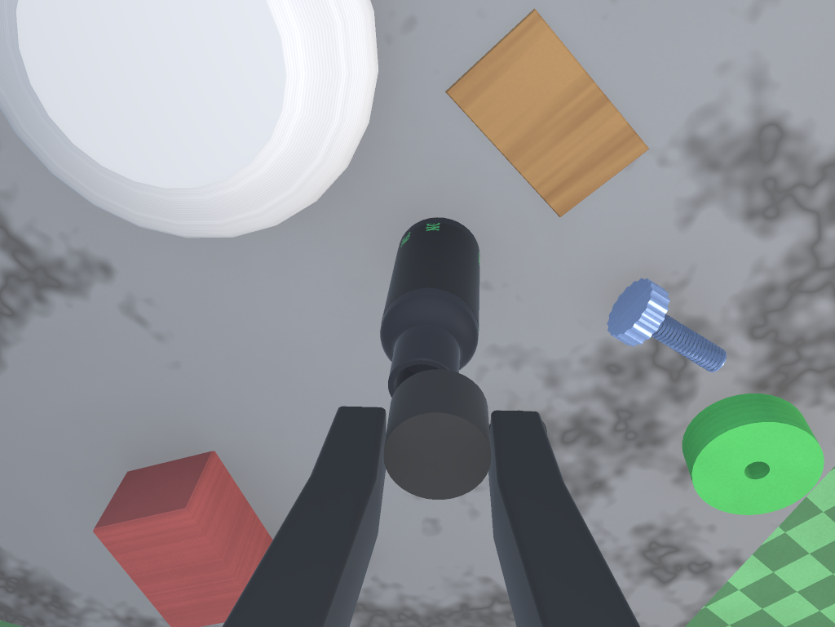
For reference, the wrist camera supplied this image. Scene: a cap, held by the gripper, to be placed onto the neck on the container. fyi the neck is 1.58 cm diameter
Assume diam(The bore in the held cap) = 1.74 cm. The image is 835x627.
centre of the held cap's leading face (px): (438, 410)
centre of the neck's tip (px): (422, 387)
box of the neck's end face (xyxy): [388, 359, 458, 415]
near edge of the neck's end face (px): (425, 359)
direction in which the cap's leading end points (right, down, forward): [0.05, -0.45, 0.89]
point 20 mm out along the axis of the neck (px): (415, 448)
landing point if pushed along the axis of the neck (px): (441, 377)
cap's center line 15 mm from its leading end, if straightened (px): (434, 460)
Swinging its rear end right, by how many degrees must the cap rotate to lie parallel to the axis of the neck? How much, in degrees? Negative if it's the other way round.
-1
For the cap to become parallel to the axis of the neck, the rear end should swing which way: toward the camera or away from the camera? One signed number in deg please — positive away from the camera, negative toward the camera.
5
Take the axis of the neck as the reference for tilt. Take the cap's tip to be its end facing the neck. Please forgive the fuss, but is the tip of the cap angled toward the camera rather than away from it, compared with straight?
No
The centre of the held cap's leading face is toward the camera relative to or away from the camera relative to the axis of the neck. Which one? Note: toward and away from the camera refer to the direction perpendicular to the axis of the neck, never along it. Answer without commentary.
toward
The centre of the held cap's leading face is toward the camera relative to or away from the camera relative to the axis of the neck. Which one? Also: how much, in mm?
toward, 3 mm
